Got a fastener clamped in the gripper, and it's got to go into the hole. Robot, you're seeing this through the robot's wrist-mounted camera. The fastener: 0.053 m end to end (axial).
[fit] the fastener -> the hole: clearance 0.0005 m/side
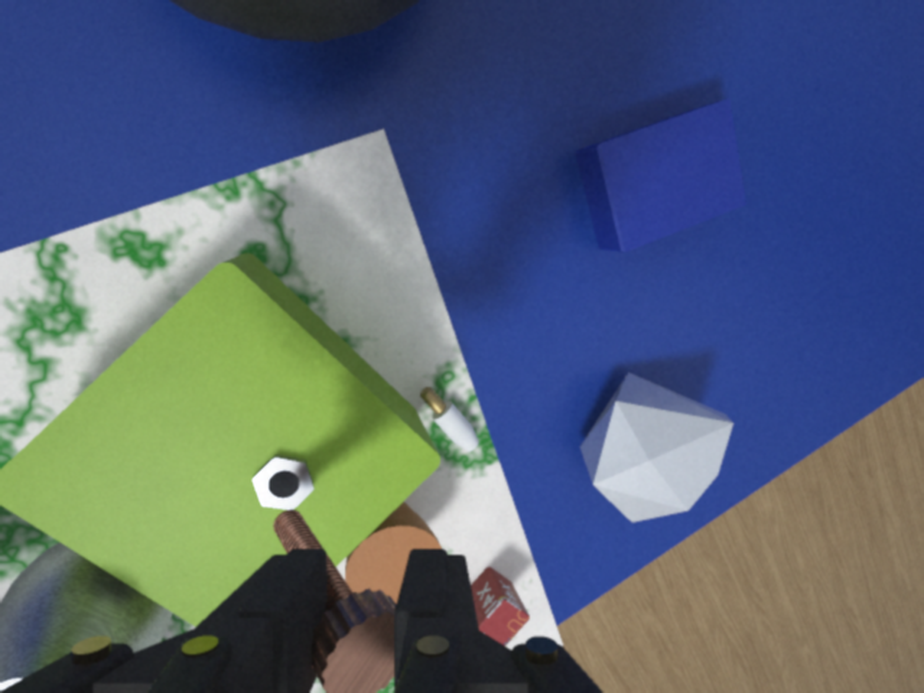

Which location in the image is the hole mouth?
[283, 484]

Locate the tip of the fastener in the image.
[287, 521]

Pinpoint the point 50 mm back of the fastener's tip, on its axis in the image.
[364, 649]

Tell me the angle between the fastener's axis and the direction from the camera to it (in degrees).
35.7°

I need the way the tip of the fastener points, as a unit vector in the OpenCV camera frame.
[-0.56, -0.24, 0.79]

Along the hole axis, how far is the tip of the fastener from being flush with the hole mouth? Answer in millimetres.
12.8 mm

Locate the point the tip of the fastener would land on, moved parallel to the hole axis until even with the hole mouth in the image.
[289, 498]

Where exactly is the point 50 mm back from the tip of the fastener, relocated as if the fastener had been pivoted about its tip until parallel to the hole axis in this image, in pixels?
[271, 666]

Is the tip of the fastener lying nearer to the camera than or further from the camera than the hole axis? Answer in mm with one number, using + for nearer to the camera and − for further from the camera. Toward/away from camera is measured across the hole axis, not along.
-4.5

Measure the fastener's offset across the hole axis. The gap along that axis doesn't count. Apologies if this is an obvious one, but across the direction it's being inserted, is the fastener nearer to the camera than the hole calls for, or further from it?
further

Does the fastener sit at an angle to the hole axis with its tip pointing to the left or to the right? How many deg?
Left, 20.1°

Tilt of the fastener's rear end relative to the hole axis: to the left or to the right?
Right
